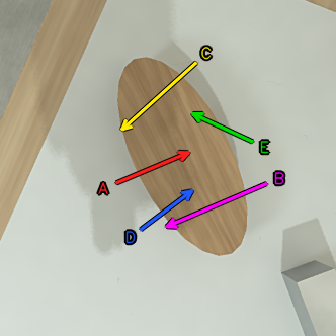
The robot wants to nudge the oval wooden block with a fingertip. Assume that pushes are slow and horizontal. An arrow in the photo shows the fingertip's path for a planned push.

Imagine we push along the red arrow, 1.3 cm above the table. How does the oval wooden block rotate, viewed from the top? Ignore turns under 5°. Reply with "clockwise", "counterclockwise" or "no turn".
no turn

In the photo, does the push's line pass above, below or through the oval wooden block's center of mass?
Through it

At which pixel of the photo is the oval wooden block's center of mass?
(180, 156)

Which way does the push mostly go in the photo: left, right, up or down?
right

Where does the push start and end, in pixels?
From (116, 182) to (188, 152)
